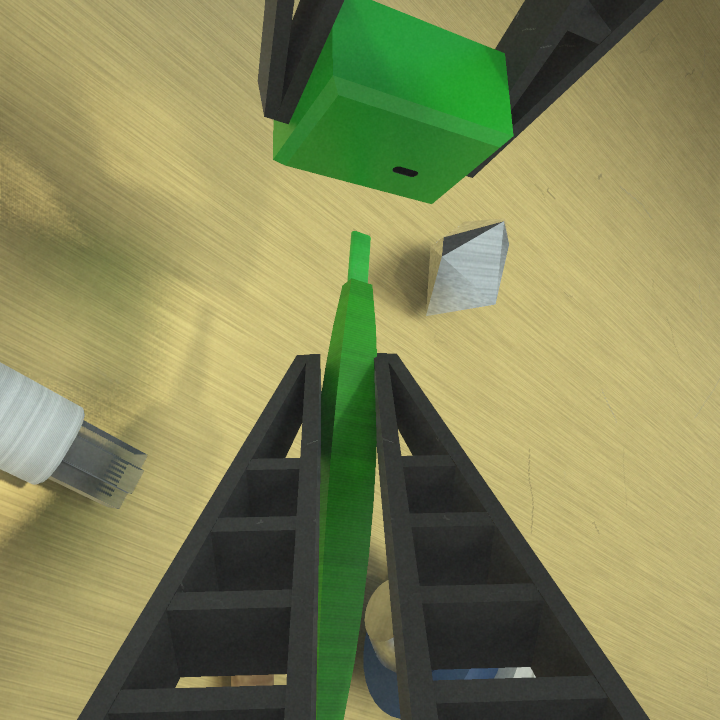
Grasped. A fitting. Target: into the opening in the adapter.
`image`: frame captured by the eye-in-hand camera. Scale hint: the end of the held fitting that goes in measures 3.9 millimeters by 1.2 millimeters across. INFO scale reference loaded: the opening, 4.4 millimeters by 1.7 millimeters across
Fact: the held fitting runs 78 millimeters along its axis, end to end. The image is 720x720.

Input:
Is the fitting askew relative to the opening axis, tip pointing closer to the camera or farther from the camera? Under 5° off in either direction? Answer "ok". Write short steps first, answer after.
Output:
If it were straight, the fitting would be seen about 62° from end-on
It's seen about 59° from end-on
Its back end leans 62 - 59 = 3° closer to the camera, so its tip points farther from the camera
Answer: ok
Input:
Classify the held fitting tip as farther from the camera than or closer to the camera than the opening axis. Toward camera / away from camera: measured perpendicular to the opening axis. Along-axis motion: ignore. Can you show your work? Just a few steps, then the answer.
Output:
Tip at (361, 234), opening at (405, 171)
Gap along the axis ≈ 3.2 mm
Pushed straight in, it lands at (360, 218)
Its miss has a component of 44.4 px farther from the camera
Scale that way ≈ 3.08 px/mm
Offset = 44.4 / 3.08 = 14.4 mm
Answer: farther
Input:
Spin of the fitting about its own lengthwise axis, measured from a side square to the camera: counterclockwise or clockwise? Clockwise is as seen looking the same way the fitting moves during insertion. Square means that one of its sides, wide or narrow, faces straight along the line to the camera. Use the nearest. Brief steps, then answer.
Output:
Across its tip, its midline runs from (351, 231) to (370, 237)
Square to the camera, that would run from (350, 233) to (371, 235)
So it's rolled about 27° clockwise
Answer: clockwise
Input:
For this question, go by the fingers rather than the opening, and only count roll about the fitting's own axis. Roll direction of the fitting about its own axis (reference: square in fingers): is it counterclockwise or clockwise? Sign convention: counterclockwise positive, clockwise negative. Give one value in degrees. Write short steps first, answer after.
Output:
Across its tip, its midline runs from (351, 231) to (370, 237)
Square in the fingers, that would run from (350, 233) to (371, 235)
So it's rolled about 28° clockwise
Answer: -28
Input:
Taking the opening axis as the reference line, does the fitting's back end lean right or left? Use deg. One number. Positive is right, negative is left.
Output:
-5
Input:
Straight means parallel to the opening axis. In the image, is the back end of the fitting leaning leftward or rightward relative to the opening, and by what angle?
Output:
Leftward, 5°
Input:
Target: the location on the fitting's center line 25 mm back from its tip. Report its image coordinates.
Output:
(351, 366)
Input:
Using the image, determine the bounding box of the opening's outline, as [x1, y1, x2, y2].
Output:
[392, 166, 417, 176]
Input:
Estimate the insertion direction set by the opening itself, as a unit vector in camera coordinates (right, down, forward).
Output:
[-0.02, -0.95, 0.30]
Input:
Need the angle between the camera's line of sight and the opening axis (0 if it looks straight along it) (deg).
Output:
58
